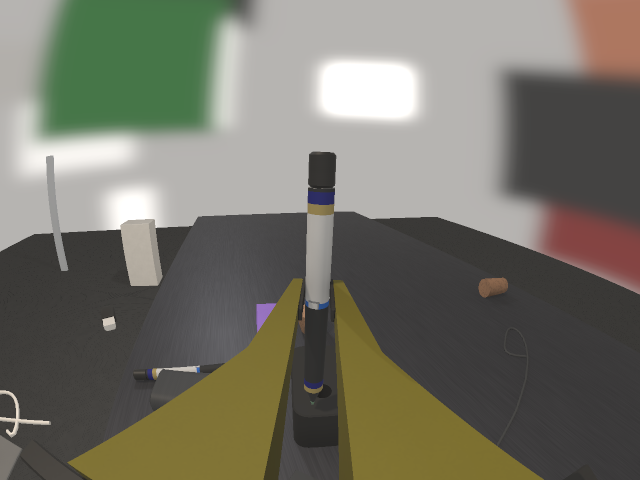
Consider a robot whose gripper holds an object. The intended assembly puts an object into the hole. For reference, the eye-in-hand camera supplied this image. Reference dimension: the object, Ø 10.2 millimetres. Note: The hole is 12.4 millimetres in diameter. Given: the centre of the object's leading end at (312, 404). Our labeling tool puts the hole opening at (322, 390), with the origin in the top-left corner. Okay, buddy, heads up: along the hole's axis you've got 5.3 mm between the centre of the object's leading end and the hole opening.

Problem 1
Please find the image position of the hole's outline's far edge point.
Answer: (322, 384)
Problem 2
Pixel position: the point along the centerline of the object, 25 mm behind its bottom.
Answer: (313, 375)
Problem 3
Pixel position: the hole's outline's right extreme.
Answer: (331, 391)
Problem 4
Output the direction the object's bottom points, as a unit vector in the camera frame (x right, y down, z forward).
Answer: [-0.03, 0.97, 0.24]
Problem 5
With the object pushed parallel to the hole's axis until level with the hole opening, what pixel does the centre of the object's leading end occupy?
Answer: (312, 409)
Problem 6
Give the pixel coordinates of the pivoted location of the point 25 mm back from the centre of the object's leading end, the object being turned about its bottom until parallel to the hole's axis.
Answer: (313, 375)
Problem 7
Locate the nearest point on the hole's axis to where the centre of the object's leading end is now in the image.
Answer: (322, 385)
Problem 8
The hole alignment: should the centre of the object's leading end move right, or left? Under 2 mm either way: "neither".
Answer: right
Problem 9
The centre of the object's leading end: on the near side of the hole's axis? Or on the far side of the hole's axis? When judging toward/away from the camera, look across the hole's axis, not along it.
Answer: near side
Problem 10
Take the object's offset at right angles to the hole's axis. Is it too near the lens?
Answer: Yes
